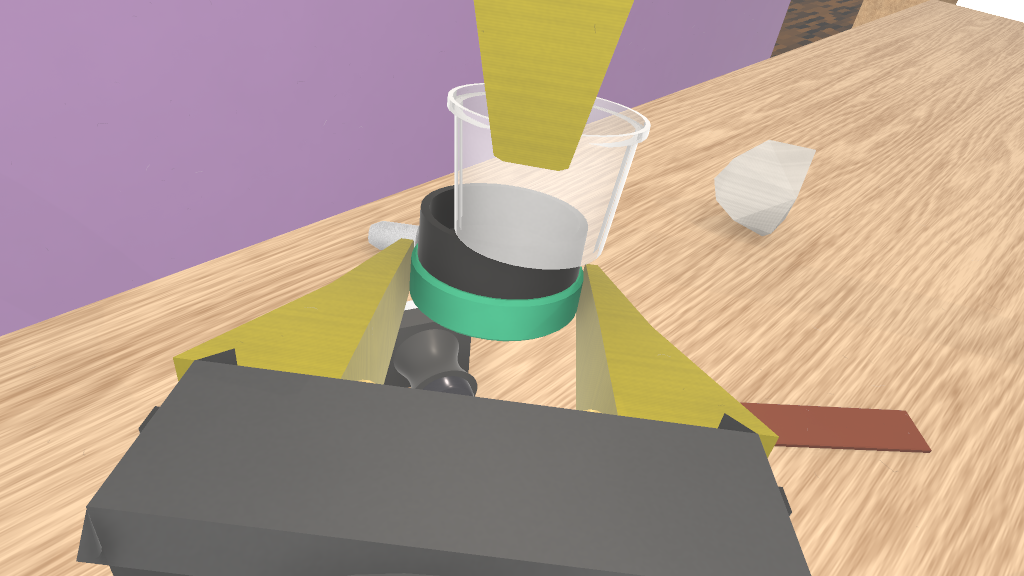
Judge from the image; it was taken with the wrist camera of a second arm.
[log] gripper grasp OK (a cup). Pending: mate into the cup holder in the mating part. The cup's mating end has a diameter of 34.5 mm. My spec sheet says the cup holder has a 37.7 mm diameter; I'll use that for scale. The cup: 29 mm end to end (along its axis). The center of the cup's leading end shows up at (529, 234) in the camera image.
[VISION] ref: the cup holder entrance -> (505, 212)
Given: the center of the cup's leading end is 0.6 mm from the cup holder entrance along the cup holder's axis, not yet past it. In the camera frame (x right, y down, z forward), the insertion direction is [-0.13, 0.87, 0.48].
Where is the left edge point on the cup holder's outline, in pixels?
(430, 201)
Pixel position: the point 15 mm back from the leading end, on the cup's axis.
(539, 172)
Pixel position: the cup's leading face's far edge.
(531, 207)
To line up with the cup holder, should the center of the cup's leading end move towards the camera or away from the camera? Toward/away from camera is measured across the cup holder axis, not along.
away
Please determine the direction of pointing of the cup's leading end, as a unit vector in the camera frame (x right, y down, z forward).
[-0.13, 0.87, 0.48]
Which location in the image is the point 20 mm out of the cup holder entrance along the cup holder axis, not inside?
(516, 133)
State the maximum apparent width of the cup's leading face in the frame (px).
149 px
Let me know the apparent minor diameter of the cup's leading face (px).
60 px
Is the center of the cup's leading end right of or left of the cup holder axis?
right
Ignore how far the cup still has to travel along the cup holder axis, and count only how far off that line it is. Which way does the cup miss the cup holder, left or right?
right
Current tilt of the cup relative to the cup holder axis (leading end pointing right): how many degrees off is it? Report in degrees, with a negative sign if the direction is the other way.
0
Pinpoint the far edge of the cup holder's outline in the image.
(510, 187)
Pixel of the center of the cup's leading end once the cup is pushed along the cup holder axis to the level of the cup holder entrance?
(528, 236)
